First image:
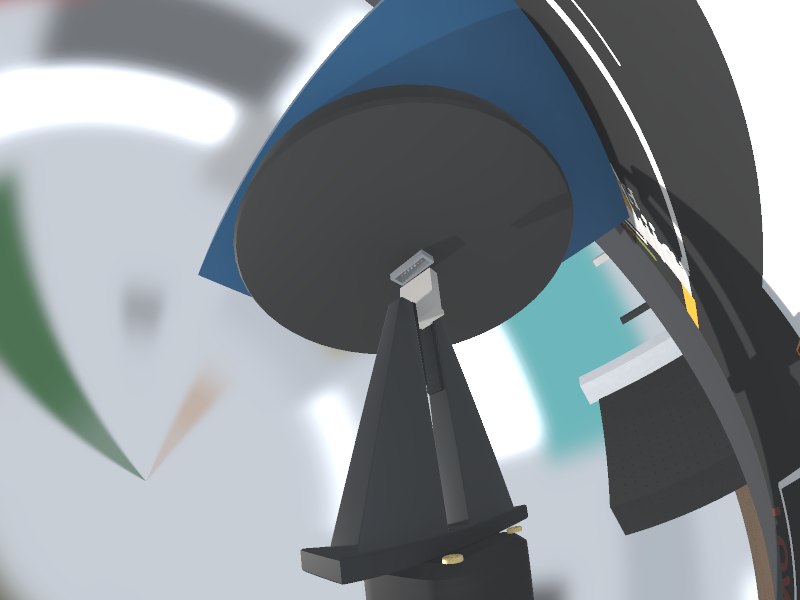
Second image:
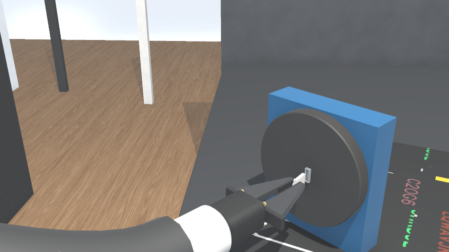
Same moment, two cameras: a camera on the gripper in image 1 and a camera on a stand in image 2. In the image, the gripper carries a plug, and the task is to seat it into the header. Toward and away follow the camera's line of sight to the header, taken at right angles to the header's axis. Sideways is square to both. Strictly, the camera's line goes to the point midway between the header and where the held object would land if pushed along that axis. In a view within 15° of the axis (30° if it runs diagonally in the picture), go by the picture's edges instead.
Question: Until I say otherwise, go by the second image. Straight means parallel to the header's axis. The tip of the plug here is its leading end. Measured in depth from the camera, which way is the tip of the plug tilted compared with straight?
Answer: Away from the camera

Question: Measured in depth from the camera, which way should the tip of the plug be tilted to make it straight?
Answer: Toward the camera

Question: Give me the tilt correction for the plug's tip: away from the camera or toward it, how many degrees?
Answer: Toward the camera, 5°

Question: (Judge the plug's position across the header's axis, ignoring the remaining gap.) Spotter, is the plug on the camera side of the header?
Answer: No

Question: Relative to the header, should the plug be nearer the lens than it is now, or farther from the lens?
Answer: Nearer

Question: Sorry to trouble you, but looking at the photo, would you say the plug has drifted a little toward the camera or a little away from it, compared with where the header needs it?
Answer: away

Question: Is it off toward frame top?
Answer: No

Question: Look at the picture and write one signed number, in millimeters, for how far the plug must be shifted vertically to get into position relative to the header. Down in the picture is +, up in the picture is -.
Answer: -1.4 mm

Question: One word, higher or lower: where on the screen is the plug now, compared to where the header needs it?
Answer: lower

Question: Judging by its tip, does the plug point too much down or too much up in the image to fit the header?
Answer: up

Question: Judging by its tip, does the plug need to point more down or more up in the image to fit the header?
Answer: down
